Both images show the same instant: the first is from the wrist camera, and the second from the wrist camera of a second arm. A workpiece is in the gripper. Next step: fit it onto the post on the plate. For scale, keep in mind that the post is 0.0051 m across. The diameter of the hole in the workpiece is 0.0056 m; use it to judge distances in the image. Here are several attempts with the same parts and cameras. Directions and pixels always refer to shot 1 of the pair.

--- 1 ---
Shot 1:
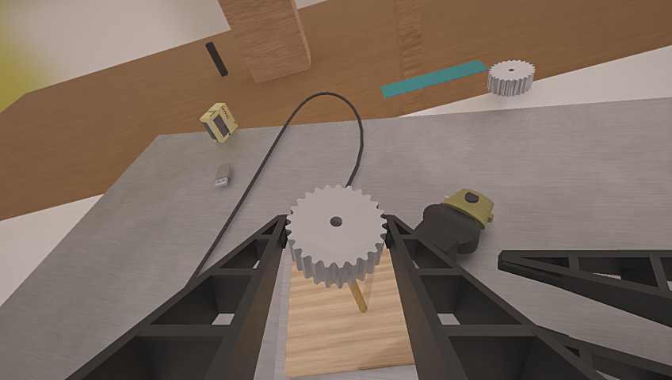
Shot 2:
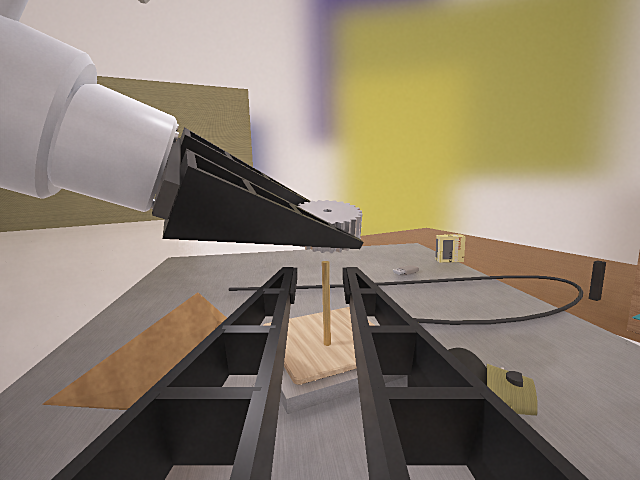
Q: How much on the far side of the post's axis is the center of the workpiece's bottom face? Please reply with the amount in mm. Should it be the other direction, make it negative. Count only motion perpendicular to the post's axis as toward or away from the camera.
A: 1

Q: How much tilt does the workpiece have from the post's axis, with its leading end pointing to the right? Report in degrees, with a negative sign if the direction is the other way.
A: -12

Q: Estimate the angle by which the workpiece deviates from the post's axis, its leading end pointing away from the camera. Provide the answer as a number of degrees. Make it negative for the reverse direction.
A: 7
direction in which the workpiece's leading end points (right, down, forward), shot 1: [0.00, 0.66, 0.75]
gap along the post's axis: 16 mm

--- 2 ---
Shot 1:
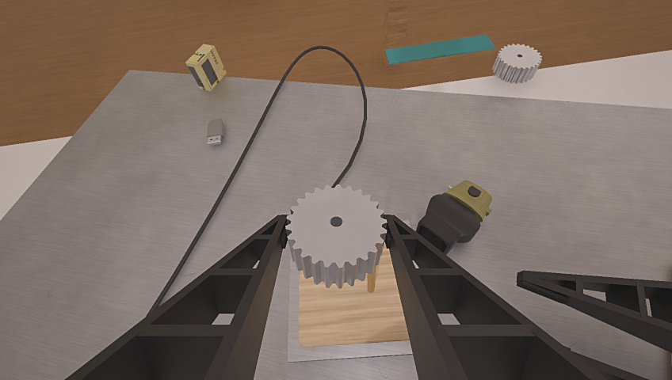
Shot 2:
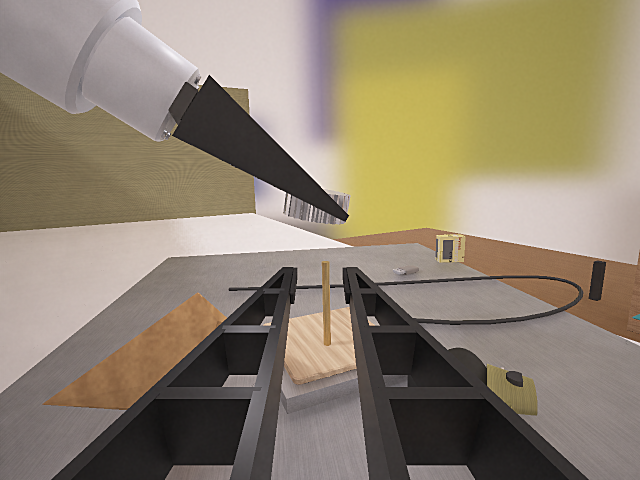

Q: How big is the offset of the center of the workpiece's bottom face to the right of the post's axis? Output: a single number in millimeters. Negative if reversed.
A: -18

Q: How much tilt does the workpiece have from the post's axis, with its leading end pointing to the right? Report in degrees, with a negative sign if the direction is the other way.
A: -5

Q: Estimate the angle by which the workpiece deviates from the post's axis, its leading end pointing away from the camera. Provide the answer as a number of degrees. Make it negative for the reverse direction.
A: -9
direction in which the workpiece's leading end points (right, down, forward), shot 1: [0.00, 0.66, 0.75]
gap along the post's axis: 28 mm

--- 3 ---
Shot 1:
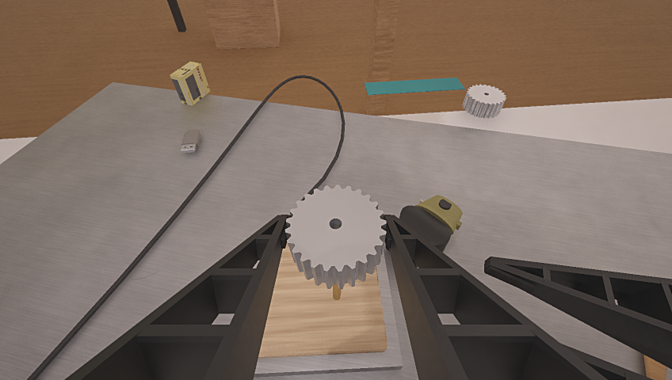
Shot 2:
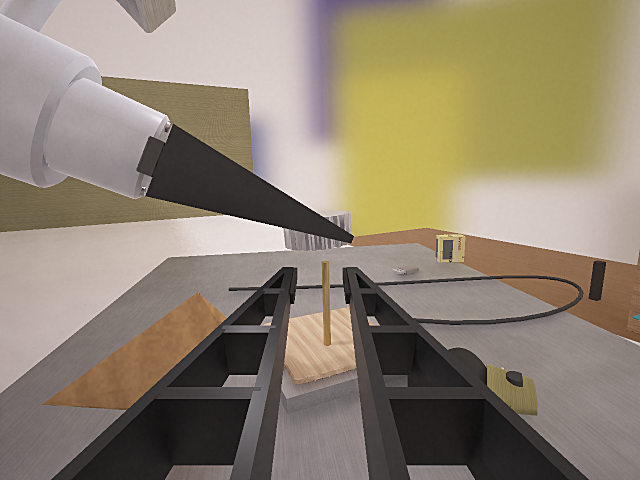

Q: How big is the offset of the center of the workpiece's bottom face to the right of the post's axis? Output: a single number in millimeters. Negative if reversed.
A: 0

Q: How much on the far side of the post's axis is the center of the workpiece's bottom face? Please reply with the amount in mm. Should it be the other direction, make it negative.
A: -4

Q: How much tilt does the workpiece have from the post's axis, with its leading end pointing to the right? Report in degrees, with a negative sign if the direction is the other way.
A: 2

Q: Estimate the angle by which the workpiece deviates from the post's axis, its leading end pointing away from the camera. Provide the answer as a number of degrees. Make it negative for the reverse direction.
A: 3
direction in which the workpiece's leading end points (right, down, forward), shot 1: [0.04, 0.62, 0.78]
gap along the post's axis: 13 mm

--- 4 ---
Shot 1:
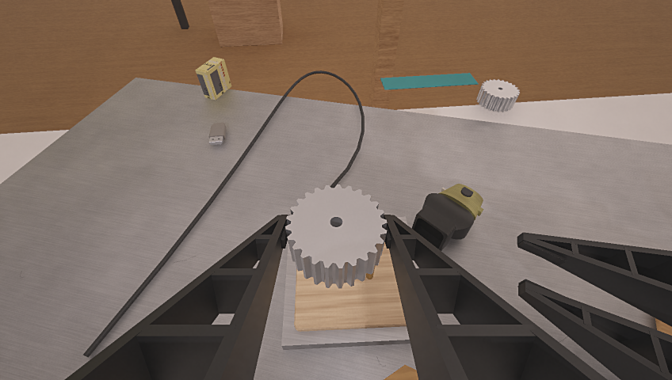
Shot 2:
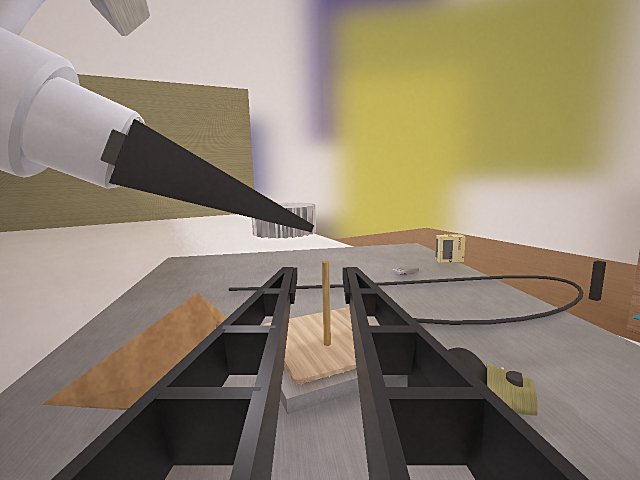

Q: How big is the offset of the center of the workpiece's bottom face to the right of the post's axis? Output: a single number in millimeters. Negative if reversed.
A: -21

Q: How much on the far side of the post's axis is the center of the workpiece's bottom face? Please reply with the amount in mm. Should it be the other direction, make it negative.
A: -24

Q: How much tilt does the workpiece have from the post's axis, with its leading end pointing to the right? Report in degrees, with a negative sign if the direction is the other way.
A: 0

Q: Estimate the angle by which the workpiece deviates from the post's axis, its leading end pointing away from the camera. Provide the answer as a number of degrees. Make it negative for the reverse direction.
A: 0
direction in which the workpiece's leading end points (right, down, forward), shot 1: [0.00, 0.66, 0.75]
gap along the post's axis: 18 mm

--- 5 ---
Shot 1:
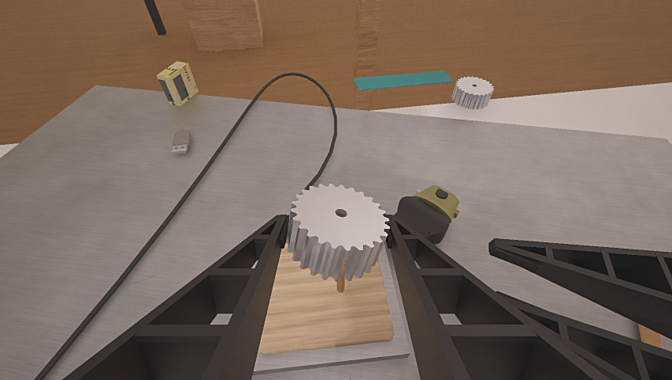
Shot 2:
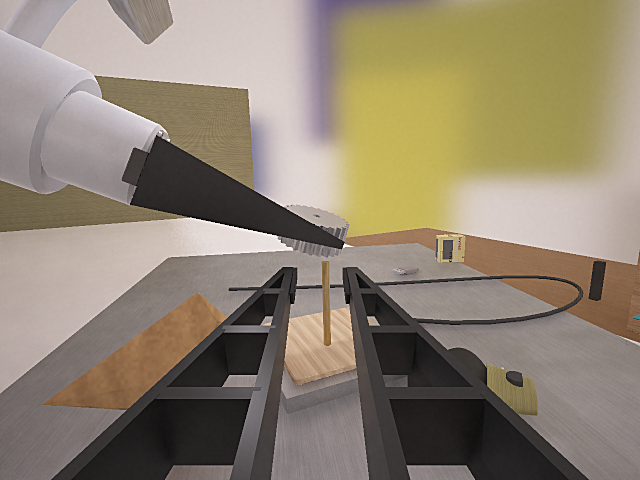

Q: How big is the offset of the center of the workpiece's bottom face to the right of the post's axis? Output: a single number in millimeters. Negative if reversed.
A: -5

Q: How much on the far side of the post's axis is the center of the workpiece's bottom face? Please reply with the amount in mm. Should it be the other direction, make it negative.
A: -9

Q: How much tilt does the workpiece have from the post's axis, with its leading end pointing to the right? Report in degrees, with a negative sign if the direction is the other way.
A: -12

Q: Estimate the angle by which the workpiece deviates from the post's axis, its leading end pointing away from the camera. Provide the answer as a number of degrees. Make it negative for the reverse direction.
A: -14
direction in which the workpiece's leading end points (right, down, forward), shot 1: [-0.21, 0.80, 0.56]
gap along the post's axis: 13 mm
